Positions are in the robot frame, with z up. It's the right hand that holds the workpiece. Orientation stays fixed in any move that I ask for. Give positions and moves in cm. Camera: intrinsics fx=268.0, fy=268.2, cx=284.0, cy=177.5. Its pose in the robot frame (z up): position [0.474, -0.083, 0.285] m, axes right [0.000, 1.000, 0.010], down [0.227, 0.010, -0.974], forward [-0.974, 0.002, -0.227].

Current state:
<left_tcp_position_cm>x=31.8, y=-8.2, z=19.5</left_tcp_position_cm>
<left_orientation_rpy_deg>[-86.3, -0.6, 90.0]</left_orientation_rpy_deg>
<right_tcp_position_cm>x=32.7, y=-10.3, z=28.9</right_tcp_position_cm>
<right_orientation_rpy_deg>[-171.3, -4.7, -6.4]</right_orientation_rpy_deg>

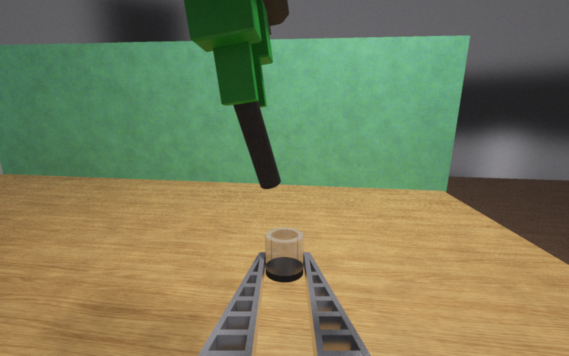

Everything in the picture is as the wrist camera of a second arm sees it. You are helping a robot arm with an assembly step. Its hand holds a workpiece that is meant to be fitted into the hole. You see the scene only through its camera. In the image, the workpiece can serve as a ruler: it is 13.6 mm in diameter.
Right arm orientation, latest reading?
[-171.3, -4.7, -6.4]
